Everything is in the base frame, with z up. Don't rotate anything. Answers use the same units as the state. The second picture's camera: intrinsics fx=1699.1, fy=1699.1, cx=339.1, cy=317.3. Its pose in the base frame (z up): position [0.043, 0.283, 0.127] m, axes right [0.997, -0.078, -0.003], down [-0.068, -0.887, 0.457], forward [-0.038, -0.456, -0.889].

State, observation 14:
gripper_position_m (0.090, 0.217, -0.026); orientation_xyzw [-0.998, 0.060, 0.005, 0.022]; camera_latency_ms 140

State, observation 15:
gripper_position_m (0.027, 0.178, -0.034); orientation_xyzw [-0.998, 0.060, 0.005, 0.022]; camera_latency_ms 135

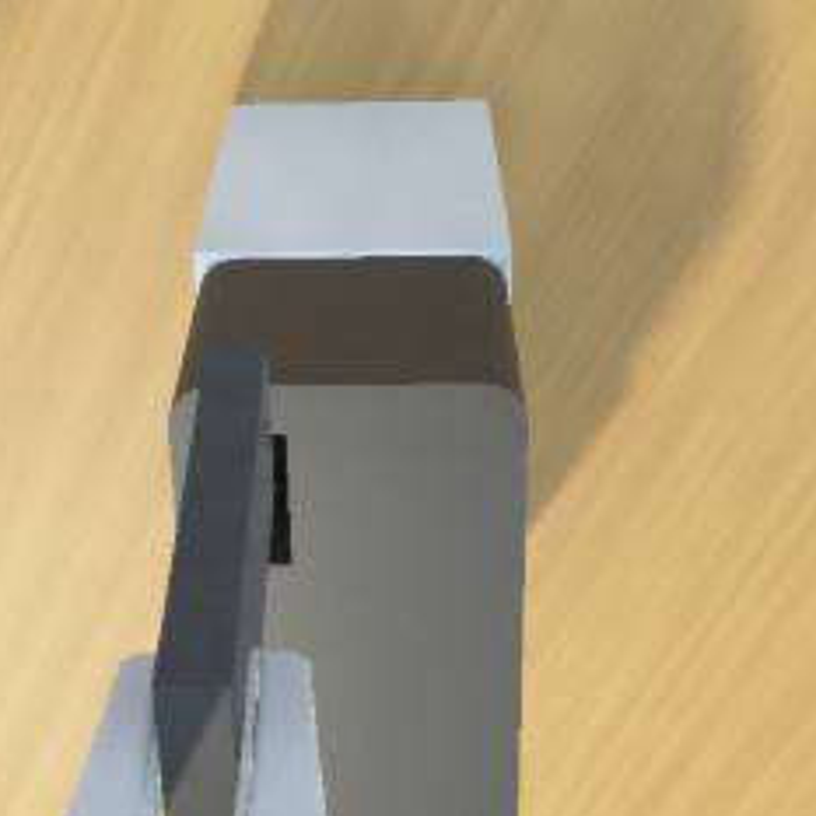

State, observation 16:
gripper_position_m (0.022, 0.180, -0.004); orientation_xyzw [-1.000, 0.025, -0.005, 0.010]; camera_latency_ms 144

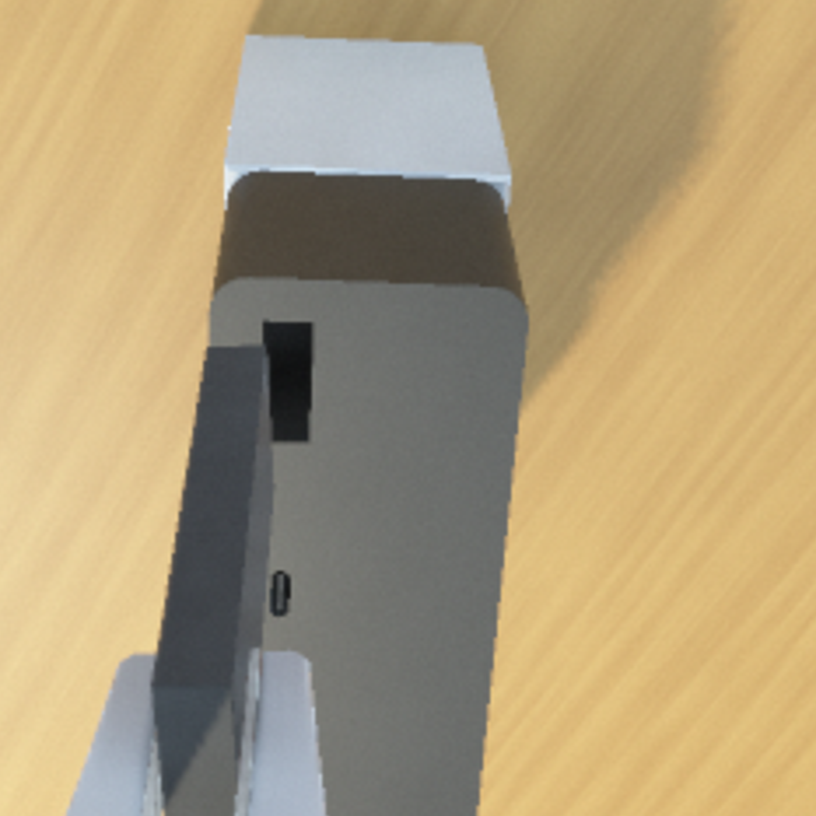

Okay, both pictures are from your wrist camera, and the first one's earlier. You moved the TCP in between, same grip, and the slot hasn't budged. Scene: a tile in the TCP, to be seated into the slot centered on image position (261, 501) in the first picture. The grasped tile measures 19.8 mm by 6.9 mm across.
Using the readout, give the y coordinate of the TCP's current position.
0.180
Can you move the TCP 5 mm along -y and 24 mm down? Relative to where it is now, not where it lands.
(0.000, -0.005, -0.024)
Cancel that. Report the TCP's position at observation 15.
(0.027, 0.178, -0.034)
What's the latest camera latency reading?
144 ms
